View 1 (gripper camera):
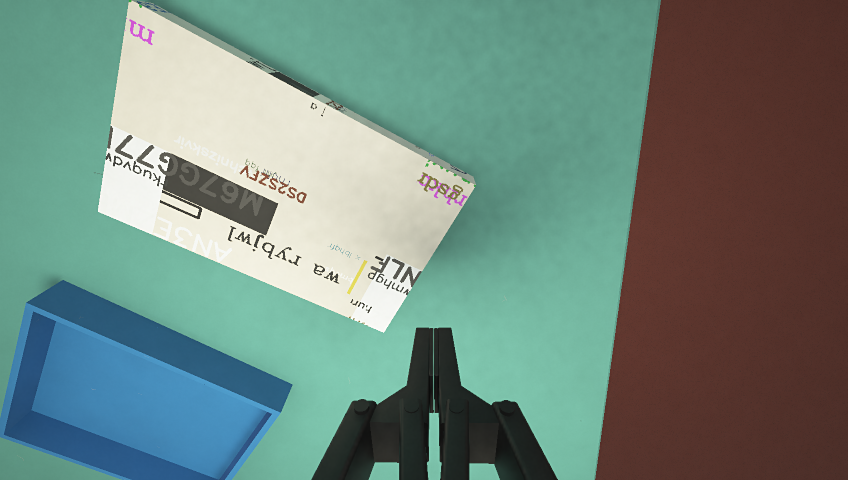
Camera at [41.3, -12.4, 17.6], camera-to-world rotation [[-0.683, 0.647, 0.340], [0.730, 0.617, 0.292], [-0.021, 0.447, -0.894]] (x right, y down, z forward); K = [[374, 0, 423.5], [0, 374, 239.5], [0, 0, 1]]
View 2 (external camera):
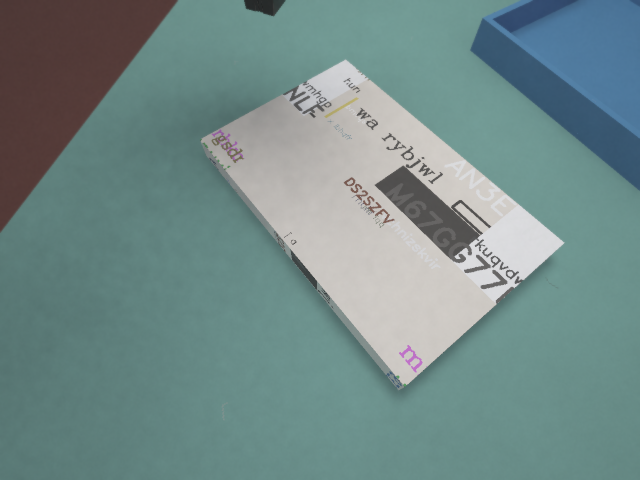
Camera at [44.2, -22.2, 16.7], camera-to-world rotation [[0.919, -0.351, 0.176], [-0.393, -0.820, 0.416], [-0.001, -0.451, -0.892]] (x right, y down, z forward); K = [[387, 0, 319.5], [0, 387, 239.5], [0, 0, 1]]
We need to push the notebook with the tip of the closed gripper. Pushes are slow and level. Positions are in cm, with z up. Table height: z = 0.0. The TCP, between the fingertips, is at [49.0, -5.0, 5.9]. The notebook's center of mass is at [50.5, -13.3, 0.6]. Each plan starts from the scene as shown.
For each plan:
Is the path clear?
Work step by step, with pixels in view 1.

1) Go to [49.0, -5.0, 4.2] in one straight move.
Path of the gripper's tip: [433, 346] to [433, 319]
Height above the table: 5.9 cm to 4.2 cm
Nothing is in the way.
Answer: Yes.

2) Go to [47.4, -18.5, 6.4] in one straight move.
Path of the gripper's tip: [433, 346] to [117, 63]
Height above the table: 5.9 cm to 6.4 cm
Nothing is in the way.
Answer: Yes.
